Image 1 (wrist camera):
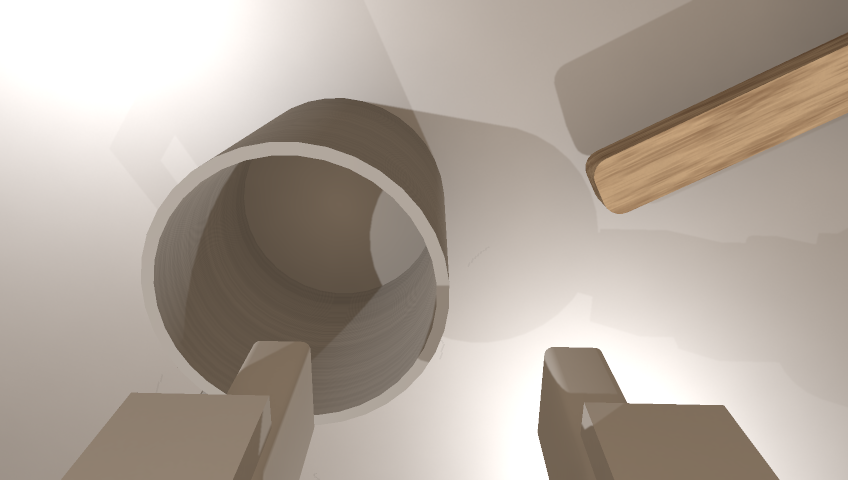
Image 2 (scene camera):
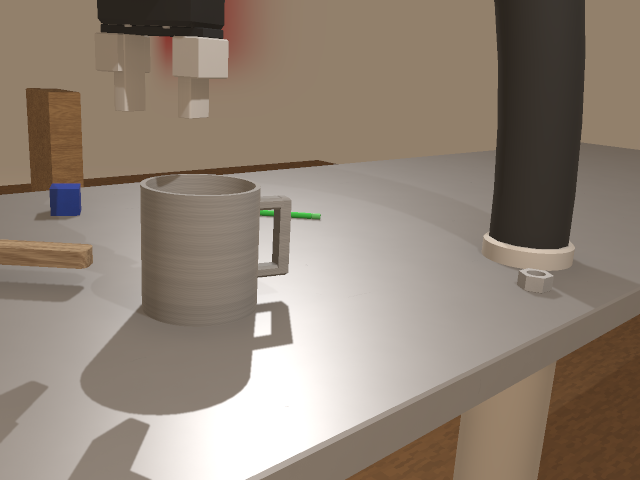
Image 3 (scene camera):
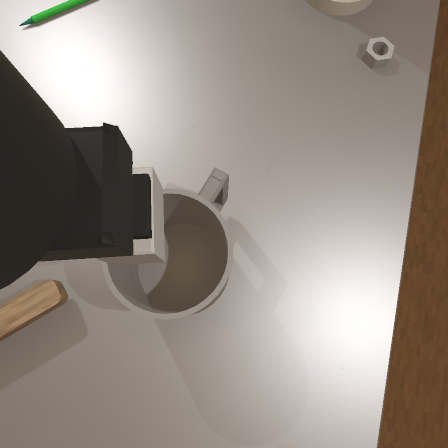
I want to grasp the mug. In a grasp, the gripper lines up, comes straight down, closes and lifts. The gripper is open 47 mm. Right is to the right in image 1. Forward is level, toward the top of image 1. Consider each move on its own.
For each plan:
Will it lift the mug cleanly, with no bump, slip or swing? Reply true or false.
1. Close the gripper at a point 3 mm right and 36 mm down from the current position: false
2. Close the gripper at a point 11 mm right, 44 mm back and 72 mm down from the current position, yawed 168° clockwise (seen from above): false
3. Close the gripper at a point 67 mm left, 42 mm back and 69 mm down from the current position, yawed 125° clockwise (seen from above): true
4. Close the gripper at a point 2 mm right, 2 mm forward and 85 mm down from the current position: true
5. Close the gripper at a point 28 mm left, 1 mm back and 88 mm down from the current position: false
